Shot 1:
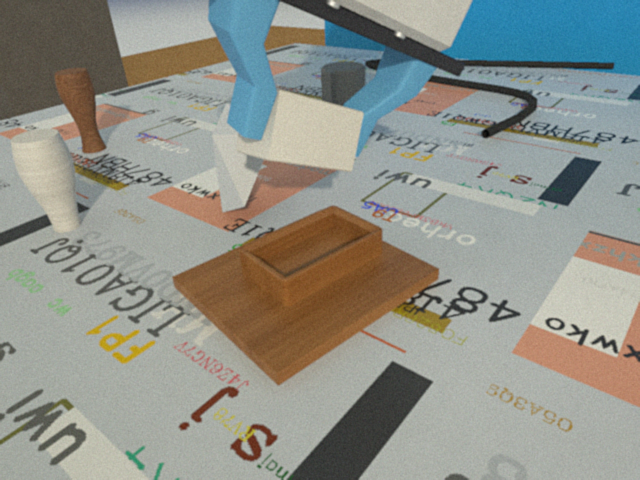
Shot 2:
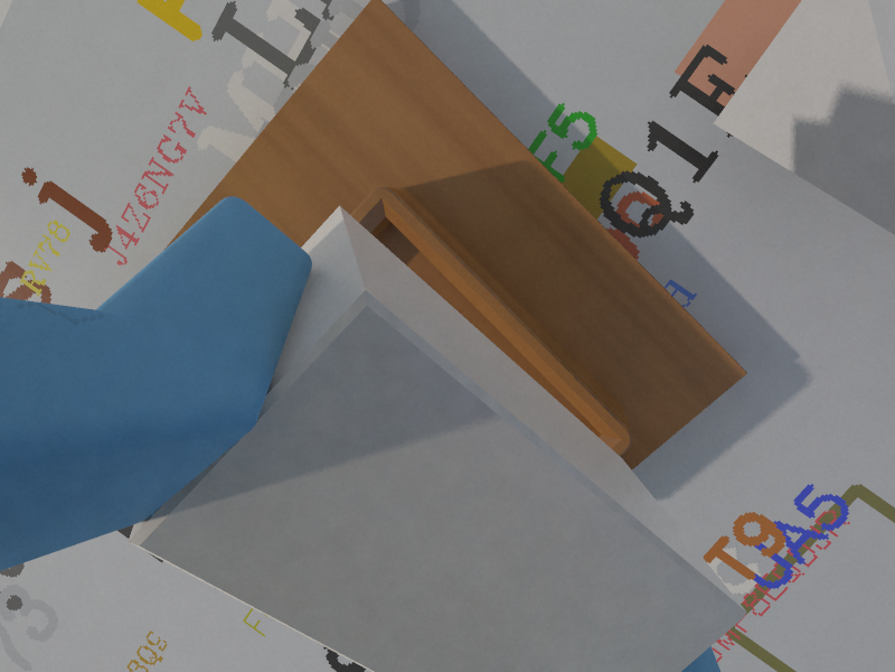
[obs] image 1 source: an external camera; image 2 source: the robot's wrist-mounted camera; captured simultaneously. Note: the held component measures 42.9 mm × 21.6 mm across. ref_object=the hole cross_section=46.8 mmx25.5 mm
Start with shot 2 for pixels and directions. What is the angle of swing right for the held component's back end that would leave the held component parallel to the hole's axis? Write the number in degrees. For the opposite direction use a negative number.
-21
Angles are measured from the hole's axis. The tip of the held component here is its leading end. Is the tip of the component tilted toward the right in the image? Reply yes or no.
no
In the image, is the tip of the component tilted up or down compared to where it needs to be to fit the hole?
up
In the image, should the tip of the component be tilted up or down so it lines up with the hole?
down
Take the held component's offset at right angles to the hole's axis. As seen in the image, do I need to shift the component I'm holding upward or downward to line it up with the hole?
downward
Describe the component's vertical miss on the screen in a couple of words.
Too far up
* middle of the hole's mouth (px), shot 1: (311, 238)
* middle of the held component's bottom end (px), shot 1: (295, 162)
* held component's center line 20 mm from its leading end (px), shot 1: (304, 111)
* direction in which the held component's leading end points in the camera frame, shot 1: [-0.19, 0.96, 0.19]
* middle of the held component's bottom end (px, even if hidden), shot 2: (425, 419)
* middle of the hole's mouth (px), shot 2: (434, 385)
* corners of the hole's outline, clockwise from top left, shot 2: (382, 216), (602, 438), (483, 542), (274, 333)
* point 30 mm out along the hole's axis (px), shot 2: (387, 453)
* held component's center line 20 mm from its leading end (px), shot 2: (470, 545)
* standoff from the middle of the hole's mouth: 32.5 mm
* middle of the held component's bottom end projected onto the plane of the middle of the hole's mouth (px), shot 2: (465, 354)
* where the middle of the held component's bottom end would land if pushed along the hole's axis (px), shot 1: (301, 232)
